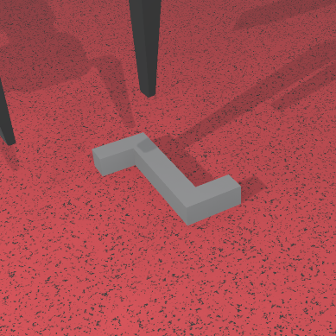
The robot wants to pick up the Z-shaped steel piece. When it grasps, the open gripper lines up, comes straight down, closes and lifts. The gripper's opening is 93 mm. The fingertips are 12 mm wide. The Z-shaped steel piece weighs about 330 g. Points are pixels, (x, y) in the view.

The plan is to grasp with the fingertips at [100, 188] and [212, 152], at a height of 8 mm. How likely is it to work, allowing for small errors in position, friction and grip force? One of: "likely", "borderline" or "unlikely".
likely
